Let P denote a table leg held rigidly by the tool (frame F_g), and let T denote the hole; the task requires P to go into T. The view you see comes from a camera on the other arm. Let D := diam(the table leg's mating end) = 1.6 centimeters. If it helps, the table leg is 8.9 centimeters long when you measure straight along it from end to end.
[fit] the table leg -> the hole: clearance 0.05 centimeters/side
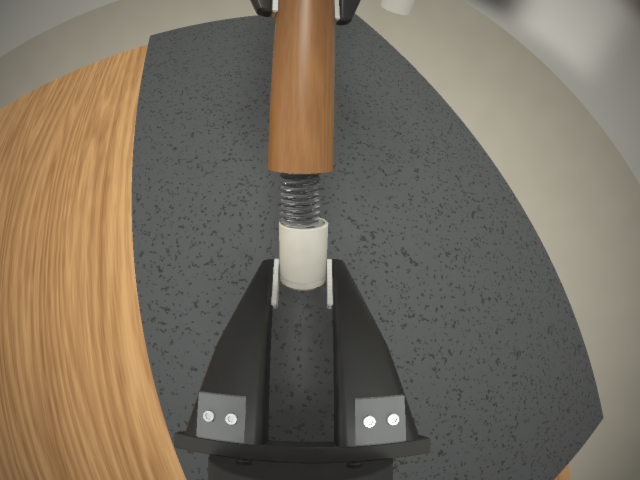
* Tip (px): (299,222)
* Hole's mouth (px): (303,221)
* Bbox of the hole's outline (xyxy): [282, 216, 324, 228]
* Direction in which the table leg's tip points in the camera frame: [-0.03, 0.93, 0.35]
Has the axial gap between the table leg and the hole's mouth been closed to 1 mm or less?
Yes
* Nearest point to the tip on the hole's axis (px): (303,221)
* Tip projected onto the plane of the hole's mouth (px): (299,222)
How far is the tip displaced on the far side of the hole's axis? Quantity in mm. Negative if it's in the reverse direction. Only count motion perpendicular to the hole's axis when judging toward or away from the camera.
-1.2
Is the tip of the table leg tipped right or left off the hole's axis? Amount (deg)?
0°
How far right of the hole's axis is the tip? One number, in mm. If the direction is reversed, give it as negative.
-1.6
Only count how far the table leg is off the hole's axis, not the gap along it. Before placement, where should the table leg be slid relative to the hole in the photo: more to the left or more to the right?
It should be slid more to the right.
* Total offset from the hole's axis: 2.0 mm
